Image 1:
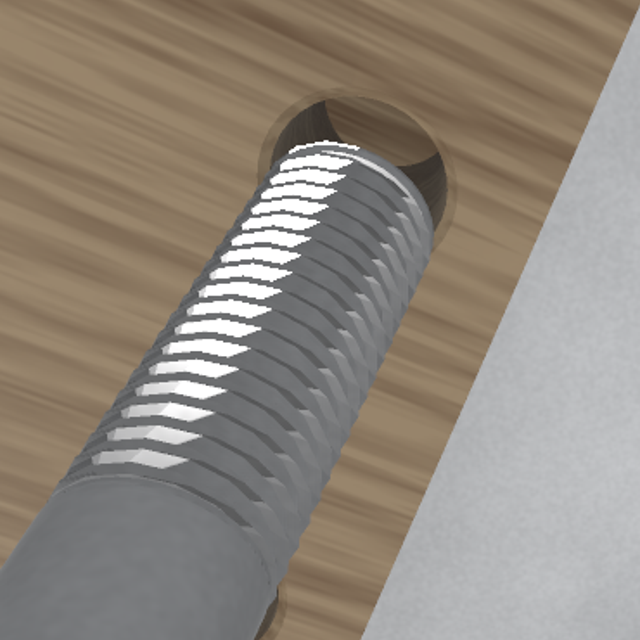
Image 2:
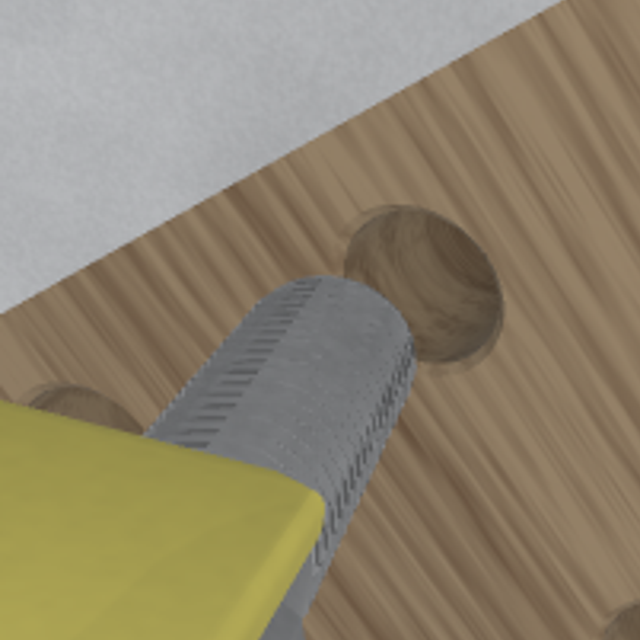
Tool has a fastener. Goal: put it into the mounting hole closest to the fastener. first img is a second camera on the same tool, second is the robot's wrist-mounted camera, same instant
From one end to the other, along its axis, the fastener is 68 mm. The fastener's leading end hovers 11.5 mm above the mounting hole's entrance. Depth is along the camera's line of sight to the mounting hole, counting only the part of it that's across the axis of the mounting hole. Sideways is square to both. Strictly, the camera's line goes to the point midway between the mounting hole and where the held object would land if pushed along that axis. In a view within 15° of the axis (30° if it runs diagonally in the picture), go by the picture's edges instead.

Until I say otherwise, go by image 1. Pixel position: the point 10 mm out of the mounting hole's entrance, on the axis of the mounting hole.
(347, 214)
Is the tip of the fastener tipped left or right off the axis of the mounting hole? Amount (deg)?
Right, 14°
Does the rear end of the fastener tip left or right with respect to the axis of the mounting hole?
Left
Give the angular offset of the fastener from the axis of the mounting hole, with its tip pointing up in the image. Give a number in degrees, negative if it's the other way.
17
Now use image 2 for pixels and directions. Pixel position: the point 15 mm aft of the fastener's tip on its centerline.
(282, 428)
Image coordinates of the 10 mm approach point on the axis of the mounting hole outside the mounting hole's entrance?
(346, 345)
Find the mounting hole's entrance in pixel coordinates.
(416, 292)
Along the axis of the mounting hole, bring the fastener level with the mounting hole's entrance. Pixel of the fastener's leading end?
(412, 291)
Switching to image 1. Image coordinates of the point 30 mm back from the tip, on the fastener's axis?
(192, 498)
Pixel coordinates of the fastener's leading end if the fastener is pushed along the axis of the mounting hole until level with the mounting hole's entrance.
(363, 183)
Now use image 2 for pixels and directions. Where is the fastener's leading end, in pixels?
(330, 352)
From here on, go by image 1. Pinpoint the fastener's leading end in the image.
(350, 217)
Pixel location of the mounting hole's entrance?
(359, 185)
